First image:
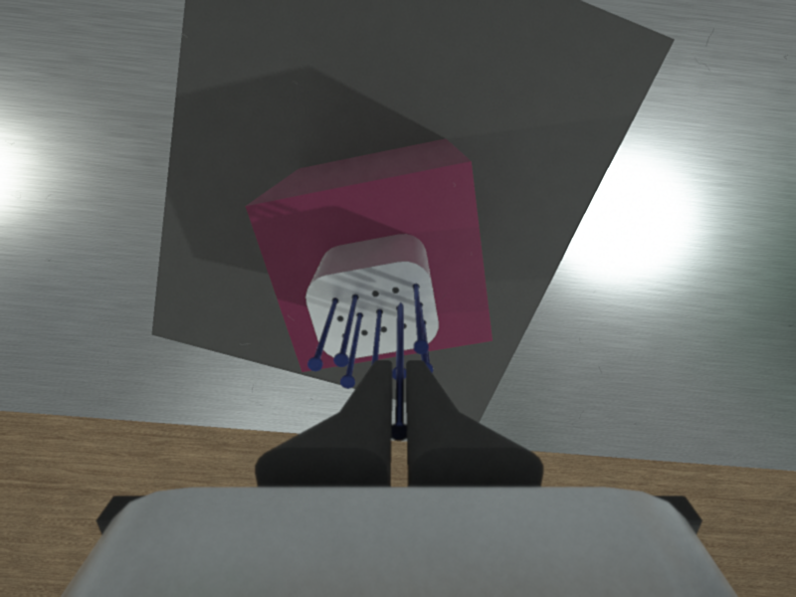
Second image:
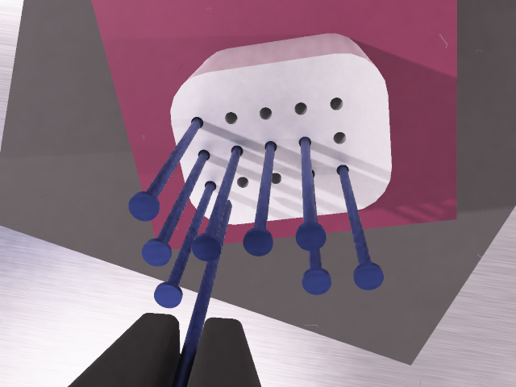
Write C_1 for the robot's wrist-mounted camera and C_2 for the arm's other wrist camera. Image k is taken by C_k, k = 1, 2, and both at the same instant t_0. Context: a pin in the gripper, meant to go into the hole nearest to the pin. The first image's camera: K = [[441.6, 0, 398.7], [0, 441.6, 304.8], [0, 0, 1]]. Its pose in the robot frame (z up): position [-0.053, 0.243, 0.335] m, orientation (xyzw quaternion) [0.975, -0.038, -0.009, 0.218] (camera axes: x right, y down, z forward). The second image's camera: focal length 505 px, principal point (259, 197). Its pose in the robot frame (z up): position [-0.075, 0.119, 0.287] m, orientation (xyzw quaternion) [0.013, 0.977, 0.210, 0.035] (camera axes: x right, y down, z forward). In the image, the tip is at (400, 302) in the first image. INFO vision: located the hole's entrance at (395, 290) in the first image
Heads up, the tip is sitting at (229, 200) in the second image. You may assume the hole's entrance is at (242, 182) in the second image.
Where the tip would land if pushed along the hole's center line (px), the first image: (400, 290)
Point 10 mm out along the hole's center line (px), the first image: (395, 300)
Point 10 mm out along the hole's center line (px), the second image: (239, 197)
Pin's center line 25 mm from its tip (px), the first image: (400, 332)
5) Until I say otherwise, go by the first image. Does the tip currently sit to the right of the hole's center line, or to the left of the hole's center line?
Right
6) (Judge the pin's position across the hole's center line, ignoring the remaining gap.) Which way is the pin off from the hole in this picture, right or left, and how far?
Right, 2.2 mm
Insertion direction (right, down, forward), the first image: [0.00, -0.43, 0.90]
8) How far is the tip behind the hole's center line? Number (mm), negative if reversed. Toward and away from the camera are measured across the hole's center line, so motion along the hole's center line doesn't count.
0.1
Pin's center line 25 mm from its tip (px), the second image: (215, 253)
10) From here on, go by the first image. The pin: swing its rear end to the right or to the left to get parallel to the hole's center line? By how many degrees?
Right, 0.4 degrees
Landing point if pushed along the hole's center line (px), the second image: (234, 181)
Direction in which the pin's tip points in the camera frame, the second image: [0.06, -0.42, 0.91]
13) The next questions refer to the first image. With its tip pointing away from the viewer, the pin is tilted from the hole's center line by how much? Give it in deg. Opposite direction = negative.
0.4
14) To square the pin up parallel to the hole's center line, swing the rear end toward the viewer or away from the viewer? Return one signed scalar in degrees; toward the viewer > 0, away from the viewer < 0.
-0.4
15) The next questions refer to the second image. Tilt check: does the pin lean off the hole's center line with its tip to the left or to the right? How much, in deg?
Left, 0.5 degrees
